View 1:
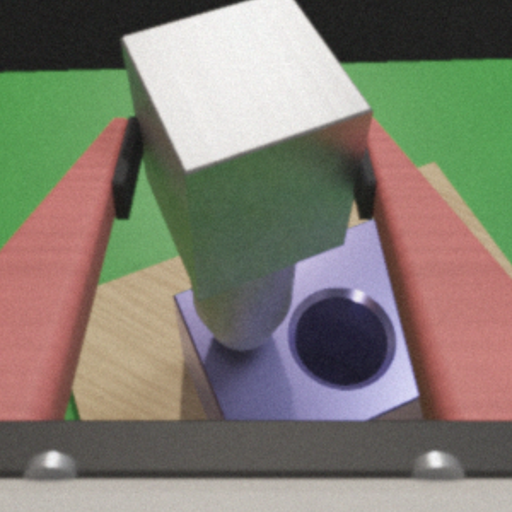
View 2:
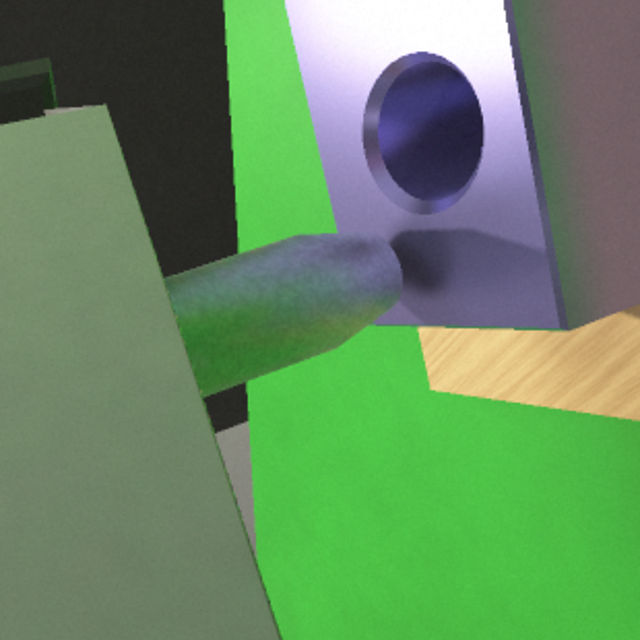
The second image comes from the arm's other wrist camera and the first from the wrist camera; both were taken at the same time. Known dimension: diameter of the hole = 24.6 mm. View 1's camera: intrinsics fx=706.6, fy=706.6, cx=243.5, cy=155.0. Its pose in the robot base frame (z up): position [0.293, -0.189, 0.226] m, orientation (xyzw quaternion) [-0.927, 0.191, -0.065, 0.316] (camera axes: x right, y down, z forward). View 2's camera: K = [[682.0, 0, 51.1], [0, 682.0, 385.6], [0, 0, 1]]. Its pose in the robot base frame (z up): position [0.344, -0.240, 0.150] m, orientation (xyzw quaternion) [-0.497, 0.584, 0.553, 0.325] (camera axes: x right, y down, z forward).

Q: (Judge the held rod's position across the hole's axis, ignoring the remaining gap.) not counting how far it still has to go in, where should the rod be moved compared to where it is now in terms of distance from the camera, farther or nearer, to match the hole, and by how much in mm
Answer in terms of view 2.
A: nearer, 14.1 mm
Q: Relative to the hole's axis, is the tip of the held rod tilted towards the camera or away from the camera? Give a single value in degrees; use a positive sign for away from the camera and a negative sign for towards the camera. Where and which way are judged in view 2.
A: 0
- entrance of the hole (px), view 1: [341, 336]
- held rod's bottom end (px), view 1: [242, 319]
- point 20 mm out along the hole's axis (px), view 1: [351, 302]
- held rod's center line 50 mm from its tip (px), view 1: [242, 212]
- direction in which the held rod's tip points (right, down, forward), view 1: [0.00, 0.61, 0.79]
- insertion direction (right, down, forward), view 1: [0.00, 0.61, 0.79]
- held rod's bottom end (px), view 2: [371, 272]
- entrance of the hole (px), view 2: [417, 136]
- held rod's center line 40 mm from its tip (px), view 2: [196, 333]
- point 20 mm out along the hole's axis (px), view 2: [322, 166]
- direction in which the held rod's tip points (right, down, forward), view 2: [0.93, -0.32, 0.18]
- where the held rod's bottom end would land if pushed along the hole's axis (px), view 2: [395, 264]
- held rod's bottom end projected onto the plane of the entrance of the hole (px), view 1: [242, 328]
